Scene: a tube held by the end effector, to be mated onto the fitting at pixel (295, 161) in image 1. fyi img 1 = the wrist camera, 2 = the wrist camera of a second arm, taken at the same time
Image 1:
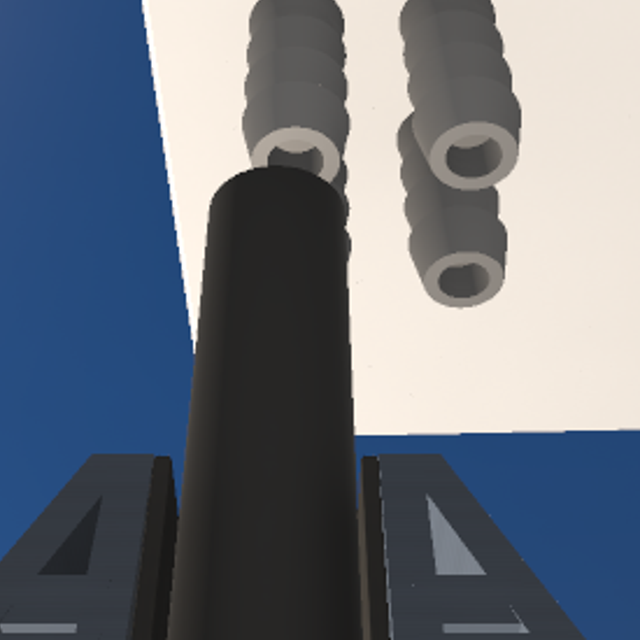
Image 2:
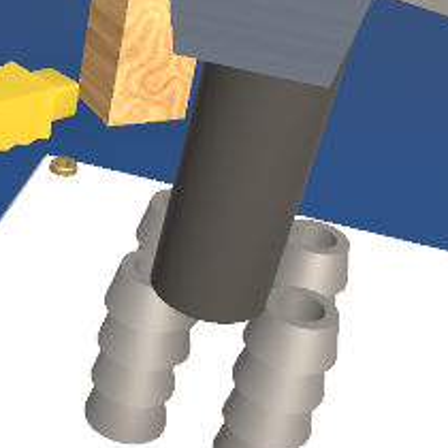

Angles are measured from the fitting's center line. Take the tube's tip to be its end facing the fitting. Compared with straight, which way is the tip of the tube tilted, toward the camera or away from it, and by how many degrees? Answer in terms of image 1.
Toward the camera, 2°
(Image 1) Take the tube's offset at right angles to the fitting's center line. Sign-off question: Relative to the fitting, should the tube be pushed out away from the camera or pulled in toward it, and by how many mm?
In toward the camera, 7 mm
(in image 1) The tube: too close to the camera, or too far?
Too far
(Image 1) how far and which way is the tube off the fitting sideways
2 mm left
